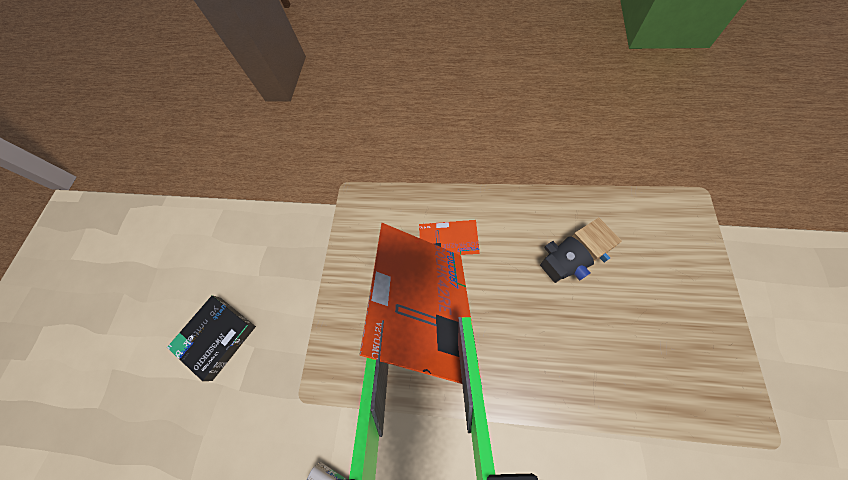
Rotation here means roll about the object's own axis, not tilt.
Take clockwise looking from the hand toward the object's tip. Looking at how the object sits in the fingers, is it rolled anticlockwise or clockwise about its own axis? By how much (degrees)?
31° clockwise
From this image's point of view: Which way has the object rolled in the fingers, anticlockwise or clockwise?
Clockwise
